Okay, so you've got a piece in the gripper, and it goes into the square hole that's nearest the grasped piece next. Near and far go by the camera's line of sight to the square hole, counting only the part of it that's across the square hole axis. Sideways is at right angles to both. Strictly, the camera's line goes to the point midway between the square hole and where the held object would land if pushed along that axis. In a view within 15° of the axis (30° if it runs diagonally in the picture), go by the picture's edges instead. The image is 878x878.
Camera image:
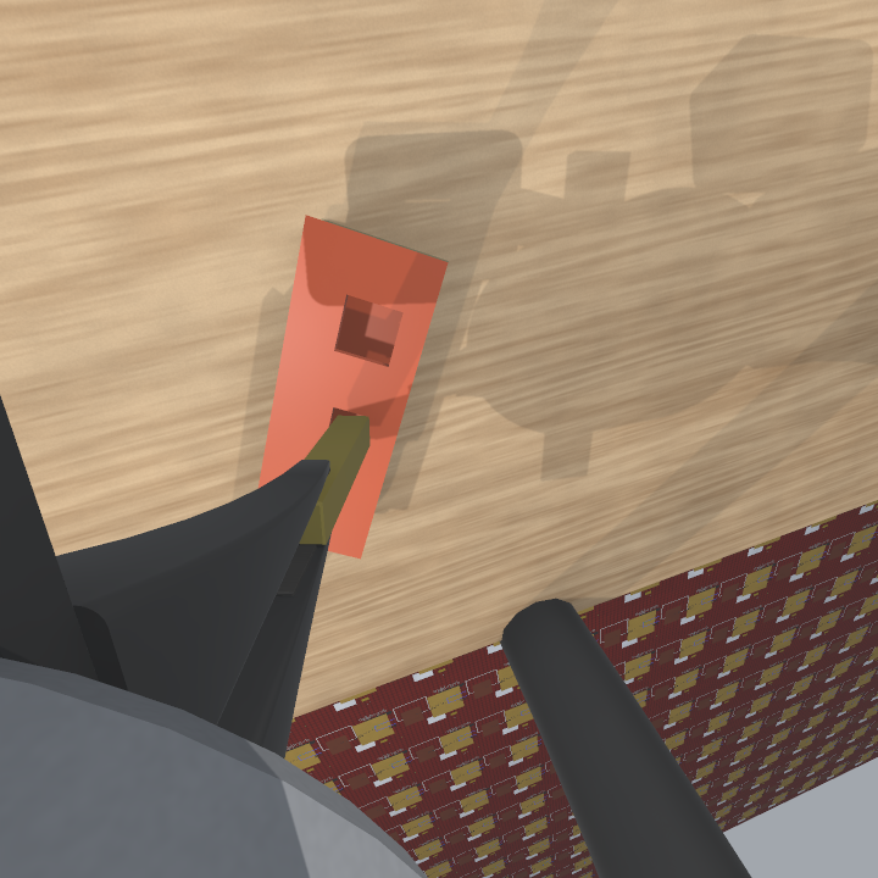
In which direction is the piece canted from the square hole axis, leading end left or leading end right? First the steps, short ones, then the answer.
Leading end at (354, 430)
30 mm back along its center line: (336, 460)
If it were straight, that would be at (339, 462)
The difference has a component of 3.3 px left
At about 3.09 px/mm, that's 3.3 / 3.09 = 1.1 mm
Its back end leans asin(1.1 / 30) = 2° that way, so its leading end points right
So: Right

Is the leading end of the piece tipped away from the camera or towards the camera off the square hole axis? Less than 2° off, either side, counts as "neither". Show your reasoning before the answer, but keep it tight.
If it were straight, the piece would be seen about 23° from end-on
It's seen about 23° from end-on
Its back end leans 23 - 23 = 0°
So: neither

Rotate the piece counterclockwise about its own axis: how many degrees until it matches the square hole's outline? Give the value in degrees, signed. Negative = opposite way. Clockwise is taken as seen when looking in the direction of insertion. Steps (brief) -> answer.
Across its leading end, its midline runs from (340, 429) to (368, 430)
Matched to the square hole, that would run from (340, 426) to (367, 434)
So it's rolled about 16° counterclockwise
So: -16

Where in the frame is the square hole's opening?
(345, 425)

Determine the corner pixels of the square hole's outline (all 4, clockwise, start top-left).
(333, 407), (363, 415), (356, 443), (326, 435)

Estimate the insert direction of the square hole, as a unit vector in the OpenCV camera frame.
[-0.01, -0.38, 0.93]

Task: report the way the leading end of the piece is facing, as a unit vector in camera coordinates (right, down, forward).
[0.01, -0.35, 0.94]

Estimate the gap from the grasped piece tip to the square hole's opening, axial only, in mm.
4.5 mm

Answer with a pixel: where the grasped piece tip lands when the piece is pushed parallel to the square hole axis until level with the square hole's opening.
(356, 426)

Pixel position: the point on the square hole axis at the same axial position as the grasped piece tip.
(343, 429)

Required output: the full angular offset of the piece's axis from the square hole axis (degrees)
2°
